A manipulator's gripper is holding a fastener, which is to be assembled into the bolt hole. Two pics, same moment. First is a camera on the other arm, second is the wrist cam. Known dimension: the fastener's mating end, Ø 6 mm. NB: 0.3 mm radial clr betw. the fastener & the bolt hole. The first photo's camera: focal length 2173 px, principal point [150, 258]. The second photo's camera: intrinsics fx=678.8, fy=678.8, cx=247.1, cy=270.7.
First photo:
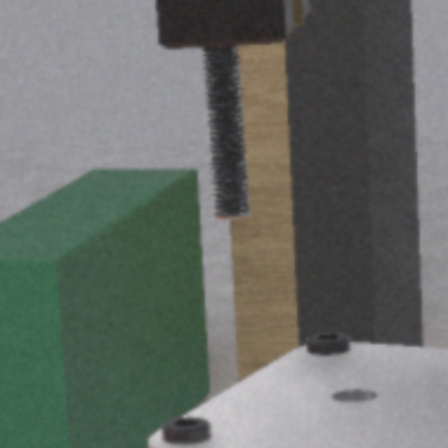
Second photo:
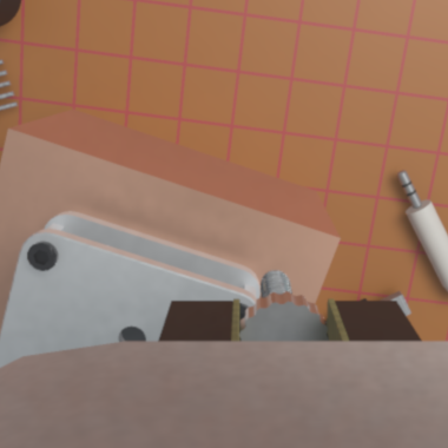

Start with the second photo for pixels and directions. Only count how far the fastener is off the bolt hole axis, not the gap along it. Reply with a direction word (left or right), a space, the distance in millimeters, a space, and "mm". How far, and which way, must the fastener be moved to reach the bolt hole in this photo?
left 28.1 mm
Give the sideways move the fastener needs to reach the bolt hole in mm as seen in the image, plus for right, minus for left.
-28.1 mm
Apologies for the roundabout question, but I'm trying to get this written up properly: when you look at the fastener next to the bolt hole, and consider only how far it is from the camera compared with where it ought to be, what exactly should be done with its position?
Move it farther from the camera
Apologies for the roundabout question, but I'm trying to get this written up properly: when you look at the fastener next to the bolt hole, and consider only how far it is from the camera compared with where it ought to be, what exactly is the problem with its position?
It's too close to the camera
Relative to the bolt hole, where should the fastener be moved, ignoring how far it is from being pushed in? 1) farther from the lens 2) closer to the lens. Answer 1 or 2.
1
